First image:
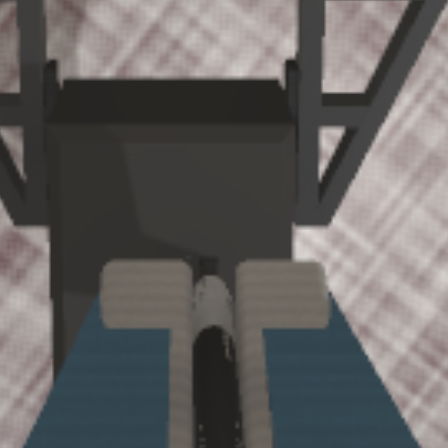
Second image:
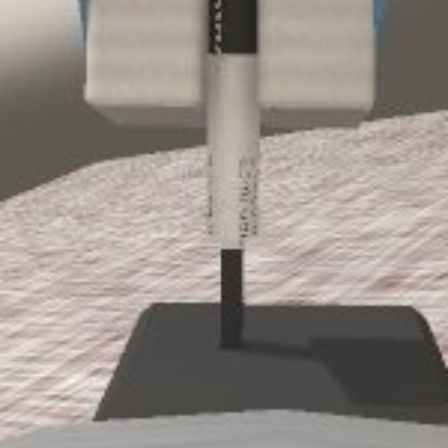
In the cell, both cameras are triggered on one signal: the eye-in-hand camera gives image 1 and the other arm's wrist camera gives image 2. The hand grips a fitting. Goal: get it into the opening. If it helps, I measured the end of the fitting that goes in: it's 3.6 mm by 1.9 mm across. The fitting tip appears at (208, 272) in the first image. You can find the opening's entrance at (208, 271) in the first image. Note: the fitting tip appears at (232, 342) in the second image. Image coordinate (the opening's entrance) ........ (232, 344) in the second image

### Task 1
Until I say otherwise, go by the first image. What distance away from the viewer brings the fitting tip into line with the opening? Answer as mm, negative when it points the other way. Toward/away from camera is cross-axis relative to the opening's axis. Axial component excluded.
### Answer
0

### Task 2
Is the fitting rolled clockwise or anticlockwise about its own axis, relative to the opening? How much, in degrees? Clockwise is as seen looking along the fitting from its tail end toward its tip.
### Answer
Unclear from this view: somewhere between 9 deg clockwise and 20 deg anticlockwise. I'd look again from closer, or from another side.

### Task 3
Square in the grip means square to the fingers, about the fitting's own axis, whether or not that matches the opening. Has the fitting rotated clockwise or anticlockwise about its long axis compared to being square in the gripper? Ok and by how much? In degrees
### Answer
Hard to tell from this view: probably between 18 deg clockwise and 12 deg anticlockwise. I'd look again from closer, or from another side.

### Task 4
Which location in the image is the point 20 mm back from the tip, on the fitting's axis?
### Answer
(212, 328)

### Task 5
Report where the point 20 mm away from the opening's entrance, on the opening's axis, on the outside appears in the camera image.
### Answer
(211, 326)

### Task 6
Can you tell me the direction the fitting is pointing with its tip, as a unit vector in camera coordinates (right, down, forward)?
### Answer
[0.00, -0.29, 0.96]

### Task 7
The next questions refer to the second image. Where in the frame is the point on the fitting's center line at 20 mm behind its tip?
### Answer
(233, 137)

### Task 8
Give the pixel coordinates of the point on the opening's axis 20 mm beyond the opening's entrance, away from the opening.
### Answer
(233, 139)

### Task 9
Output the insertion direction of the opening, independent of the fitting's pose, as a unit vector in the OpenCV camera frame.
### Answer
[0.00, 0.98, 0.22]

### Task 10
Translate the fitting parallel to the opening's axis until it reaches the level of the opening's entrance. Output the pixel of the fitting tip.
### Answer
(232, 344)

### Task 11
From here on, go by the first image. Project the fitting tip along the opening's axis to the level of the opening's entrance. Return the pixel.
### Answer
(208, 272)
